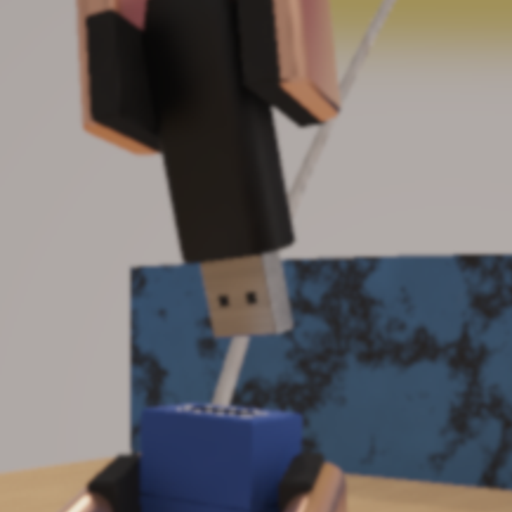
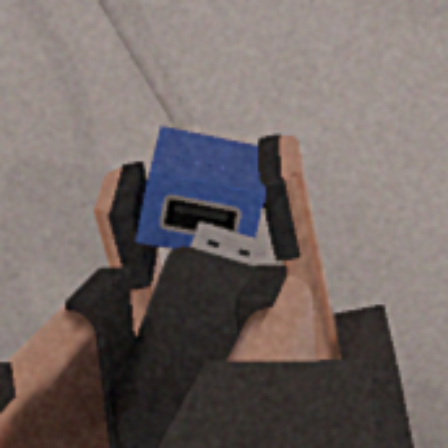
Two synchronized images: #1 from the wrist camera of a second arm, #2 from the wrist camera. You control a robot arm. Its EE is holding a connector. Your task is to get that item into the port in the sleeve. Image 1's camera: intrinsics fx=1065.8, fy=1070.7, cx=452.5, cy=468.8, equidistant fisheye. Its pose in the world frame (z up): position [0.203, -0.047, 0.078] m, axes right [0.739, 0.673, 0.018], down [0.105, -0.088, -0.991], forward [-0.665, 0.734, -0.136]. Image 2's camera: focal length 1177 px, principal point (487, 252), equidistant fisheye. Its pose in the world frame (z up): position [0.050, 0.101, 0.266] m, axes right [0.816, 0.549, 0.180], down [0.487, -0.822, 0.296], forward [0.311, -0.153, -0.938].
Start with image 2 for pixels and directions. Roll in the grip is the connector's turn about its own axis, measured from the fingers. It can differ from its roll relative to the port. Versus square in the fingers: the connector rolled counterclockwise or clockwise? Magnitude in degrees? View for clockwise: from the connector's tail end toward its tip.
Clockwise, 20°

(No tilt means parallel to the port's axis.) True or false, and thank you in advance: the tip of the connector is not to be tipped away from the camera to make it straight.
False

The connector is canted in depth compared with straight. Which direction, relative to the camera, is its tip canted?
Toward the camera

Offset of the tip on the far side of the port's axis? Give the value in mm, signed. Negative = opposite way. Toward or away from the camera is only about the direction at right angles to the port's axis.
0.8

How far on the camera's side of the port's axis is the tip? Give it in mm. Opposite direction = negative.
-0.8

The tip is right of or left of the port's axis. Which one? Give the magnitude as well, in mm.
Right, 5.3 mm

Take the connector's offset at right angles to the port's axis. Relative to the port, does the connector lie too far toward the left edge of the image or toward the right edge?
It lies too far toward the right edge.

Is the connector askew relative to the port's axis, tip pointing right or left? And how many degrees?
Right, 9°

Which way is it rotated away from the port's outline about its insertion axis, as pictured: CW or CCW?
CW

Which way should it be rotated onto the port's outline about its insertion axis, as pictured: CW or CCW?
CCW
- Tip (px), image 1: (253, 332)
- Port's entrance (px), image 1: (221, 411)
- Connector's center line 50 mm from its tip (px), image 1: (193, 2)
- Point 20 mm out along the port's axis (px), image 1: (226, 279)
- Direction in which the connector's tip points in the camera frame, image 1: [0.15, 0.93, 0.32]
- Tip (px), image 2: (230, 242)
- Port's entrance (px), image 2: (200, 218)
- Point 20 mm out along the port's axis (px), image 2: (198, 252)
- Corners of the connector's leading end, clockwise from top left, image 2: (199, 221), (268, 241), (261, 263), (193, 243)
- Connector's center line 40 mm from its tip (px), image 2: (188, 383)
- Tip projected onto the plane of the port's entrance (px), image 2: (229, 222)
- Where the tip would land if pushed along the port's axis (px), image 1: (250, 413)
